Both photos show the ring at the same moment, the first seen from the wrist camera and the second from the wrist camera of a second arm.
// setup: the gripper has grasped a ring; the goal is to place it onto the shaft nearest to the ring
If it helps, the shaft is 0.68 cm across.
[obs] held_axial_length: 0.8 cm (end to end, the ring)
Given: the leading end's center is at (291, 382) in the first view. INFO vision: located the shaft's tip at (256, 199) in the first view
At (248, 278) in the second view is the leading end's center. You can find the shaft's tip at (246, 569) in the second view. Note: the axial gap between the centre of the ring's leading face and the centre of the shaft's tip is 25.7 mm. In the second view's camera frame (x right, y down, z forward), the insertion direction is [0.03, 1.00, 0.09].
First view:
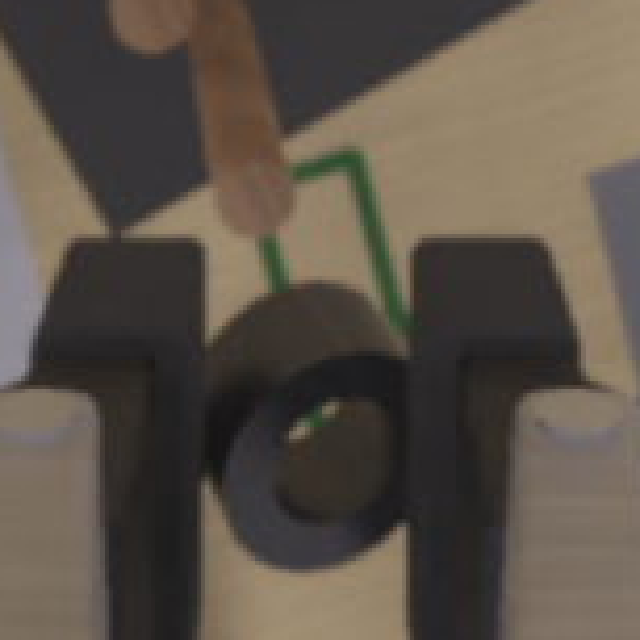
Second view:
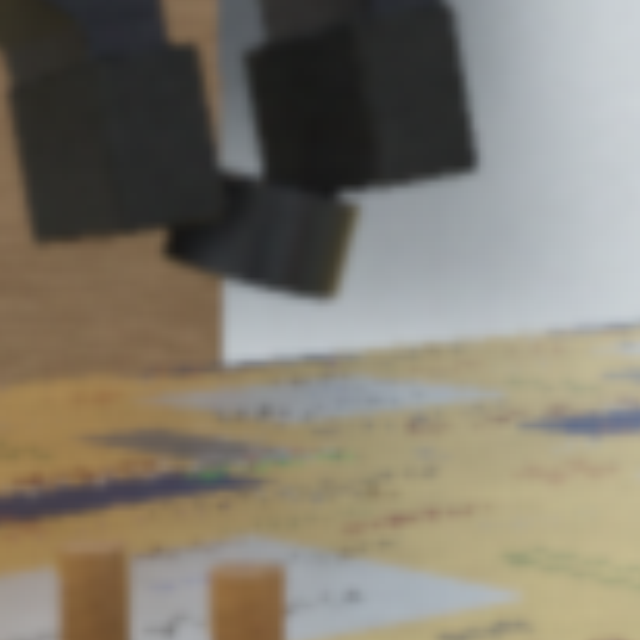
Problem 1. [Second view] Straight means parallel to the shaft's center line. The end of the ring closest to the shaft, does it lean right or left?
It leans left.
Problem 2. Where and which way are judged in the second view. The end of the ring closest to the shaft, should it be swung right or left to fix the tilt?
It should be swung right.
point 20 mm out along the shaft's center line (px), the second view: (242, 342)
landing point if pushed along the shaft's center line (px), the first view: (256, 219)
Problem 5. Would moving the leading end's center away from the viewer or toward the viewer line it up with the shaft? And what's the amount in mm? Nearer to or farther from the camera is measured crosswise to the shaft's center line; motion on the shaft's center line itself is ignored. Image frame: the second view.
1.5 mm away
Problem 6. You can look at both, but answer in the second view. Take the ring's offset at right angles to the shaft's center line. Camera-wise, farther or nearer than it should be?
Nearer
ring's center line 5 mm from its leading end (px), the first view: (317, 428)
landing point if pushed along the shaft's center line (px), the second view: (254, 572)
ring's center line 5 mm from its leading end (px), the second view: (262, 222)
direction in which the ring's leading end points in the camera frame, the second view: [-0.24, 0.96, 0.12]
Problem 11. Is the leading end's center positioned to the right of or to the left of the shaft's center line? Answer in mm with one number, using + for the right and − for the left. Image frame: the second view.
0.7
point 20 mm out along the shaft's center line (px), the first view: (282, 318)
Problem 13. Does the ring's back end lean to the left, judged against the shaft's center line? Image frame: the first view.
no
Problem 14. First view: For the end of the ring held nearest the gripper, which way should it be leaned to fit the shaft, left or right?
left
